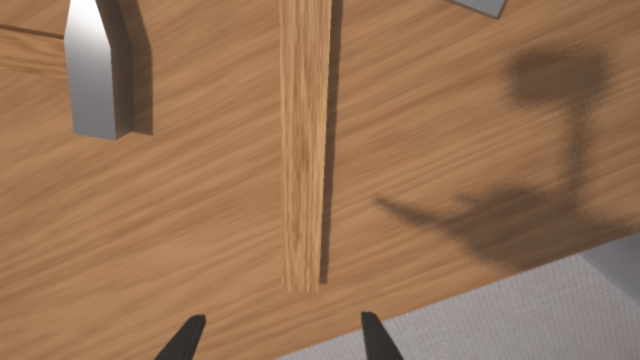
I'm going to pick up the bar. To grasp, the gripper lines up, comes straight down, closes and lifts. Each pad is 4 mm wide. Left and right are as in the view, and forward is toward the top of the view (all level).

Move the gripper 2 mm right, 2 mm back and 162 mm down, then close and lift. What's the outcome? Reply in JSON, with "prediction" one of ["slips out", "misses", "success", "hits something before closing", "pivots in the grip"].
{"prediction": "success"}

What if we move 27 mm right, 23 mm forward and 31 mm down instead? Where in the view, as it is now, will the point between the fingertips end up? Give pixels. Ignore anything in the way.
(348, 224)

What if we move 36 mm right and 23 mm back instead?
(372, 356)

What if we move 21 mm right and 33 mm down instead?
(333, 264)

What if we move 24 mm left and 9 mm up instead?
(217, 335)
